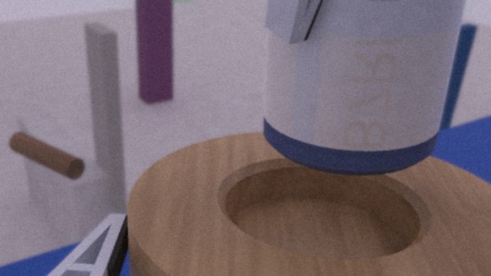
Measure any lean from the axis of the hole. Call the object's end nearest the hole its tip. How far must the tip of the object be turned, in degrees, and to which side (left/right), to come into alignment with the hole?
2 degrees, left
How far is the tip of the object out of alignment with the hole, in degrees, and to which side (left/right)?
2 degrees, right
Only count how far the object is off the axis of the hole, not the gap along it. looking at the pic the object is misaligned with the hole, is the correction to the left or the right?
to the left
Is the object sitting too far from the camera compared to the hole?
Yes
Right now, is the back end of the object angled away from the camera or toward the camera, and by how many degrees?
Toward the camera, 3 degrees
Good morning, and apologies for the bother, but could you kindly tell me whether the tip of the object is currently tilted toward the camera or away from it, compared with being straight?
Away
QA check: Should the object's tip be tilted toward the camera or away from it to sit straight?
The tip should be tilted 3° toward the camera.
